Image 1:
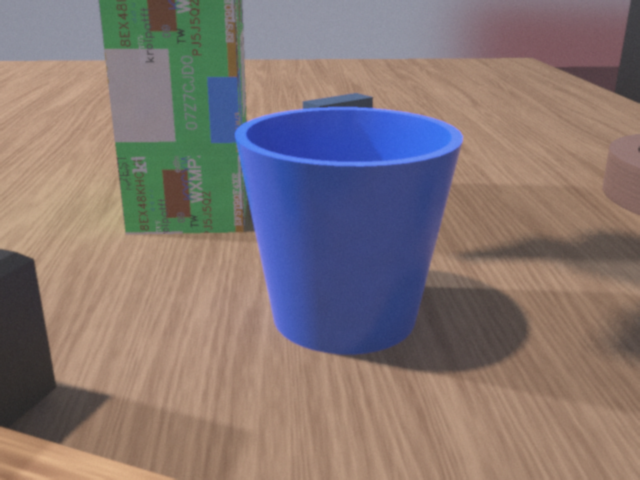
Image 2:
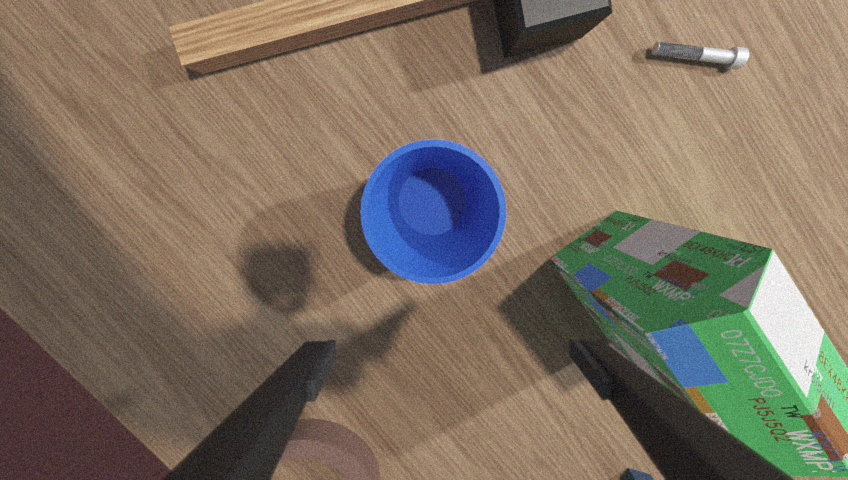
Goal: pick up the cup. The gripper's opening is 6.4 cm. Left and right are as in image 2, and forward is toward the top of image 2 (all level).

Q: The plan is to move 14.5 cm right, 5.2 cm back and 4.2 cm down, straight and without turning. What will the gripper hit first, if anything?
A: The carton
